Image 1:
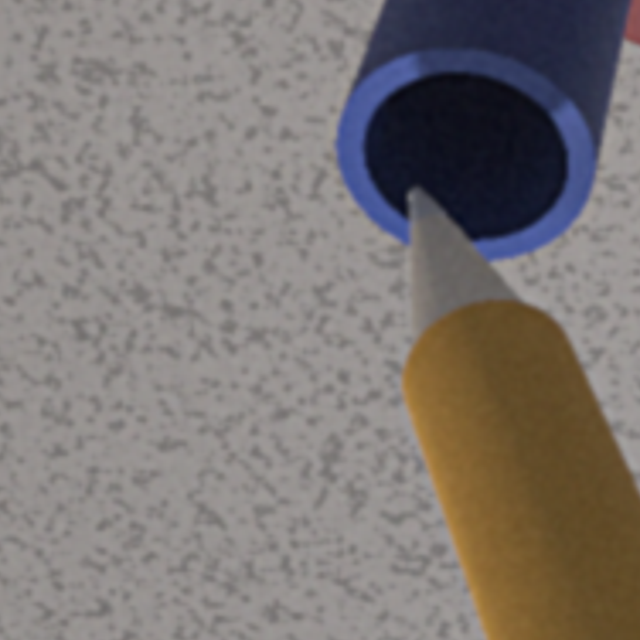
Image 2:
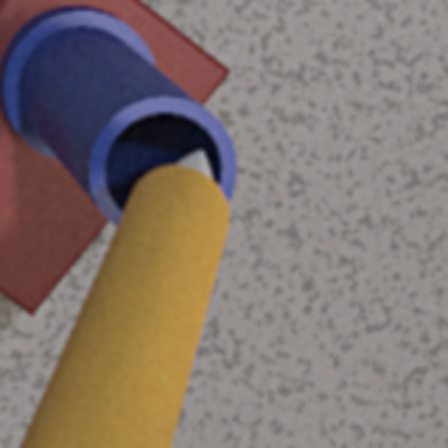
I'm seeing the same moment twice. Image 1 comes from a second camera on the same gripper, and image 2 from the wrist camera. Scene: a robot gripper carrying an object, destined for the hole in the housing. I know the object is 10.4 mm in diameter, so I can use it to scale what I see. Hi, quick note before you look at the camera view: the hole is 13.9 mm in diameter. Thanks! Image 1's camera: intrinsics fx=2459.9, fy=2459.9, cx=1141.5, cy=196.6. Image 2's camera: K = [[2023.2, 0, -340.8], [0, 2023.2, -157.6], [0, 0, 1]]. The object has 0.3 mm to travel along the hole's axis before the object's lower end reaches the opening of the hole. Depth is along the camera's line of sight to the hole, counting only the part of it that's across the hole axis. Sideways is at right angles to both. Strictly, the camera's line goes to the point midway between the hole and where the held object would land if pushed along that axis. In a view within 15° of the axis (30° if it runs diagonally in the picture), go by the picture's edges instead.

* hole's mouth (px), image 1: [466, 158]
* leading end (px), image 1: [417, 194]
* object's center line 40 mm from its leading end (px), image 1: [544, 509]
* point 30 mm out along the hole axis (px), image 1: [386, 433]
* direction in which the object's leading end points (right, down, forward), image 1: [-0.41, -0.44, 0.80]
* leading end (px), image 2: [199, 154]
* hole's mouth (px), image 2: [163, 170]
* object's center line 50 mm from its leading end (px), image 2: [152, 288]
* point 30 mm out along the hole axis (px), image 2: [241, 247]
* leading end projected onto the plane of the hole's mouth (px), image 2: [198, 153]
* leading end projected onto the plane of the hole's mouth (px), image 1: [417, 191]

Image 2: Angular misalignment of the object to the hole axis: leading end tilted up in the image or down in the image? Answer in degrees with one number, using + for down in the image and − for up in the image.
0

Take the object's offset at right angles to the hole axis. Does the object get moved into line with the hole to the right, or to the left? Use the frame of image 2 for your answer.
left

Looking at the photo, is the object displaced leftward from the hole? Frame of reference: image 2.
No

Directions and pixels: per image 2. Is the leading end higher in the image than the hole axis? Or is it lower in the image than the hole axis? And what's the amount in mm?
higher, 1.9 mm

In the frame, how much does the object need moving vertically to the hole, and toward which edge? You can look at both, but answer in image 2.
1.9 mm, toward the bottom edge

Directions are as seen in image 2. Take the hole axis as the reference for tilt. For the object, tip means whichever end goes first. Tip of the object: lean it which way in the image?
Left

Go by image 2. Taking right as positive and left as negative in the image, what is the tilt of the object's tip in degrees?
21°

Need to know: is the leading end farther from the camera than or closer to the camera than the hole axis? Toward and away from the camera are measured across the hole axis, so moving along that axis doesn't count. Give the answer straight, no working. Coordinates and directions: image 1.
farther

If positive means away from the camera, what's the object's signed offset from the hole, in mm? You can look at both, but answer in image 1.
+3.8 mm
